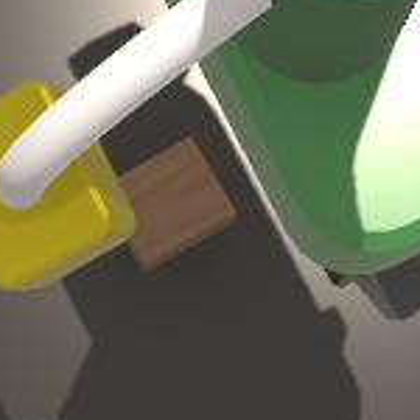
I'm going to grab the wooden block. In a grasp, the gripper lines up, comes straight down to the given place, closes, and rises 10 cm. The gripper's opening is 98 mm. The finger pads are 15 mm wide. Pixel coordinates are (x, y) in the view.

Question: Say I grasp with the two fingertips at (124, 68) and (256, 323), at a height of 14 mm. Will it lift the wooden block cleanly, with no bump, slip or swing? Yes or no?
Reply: Yes
